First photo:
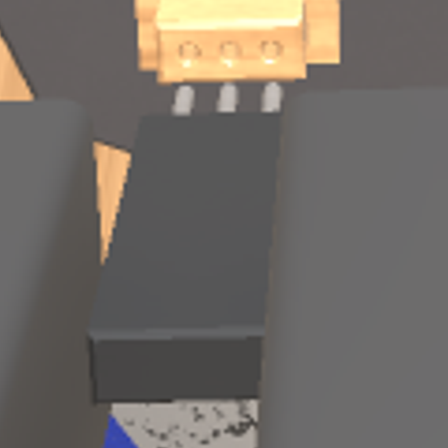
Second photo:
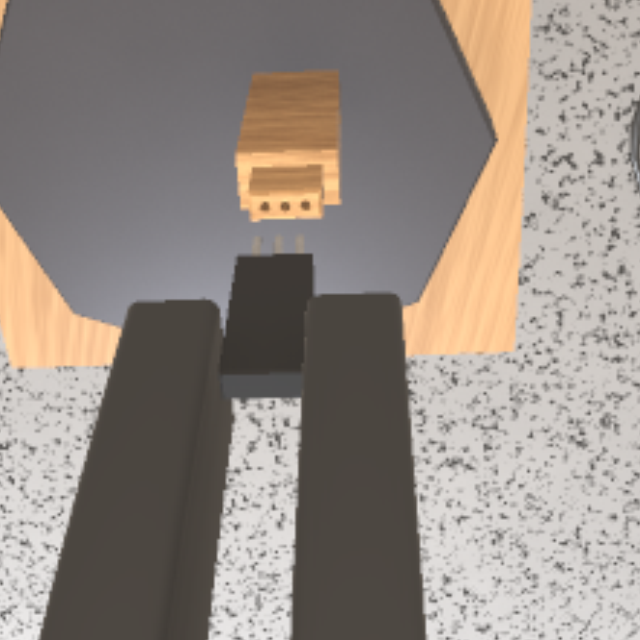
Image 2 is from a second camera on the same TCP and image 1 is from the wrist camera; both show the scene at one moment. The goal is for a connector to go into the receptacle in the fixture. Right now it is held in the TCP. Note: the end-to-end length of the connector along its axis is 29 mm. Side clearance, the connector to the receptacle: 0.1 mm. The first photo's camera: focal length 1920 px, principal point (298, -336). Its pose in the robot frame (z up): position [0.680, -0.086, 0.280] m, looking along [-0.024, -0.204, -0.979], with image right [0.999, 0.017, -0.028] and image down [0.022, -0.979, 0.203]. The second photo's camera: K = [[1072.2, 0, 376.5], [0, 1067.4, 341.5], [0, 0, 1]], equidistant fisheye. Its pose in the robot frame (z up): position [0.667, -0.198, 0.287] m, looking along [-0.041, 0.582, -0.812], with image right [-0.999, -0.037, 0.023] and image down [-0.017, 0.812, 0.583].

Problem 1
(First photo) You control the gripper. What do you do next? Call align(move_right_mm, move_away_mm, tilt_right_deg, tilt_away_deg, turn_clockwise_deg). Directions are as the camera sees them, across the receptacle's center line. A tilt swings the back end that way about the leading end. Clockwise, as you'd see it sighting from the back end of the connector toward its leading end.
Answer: align(-0.3, 0.7, 0, 0, 0)
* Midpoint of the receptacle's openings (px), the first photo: (229, 53)
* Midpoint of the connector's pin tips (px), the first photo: (229, 91)
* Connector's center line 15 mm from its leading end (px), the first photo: (210, 217)
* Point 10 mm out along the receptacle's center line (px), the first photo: (218, 124)
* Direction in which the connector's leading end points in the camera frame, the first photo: [0.03, -0.20, 0.98]
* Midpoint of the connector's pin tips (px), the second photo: (278, 238)
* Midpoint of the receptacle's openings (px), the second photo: (285, 206)
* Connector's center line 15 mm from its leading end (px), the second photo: (271, 308)
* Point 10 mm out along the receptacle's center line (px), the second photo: (281, 246)
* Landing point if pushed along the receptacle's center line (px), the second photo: (282, 210)
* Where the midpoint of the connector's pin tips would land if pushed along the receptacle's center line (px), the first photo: (236, 43)
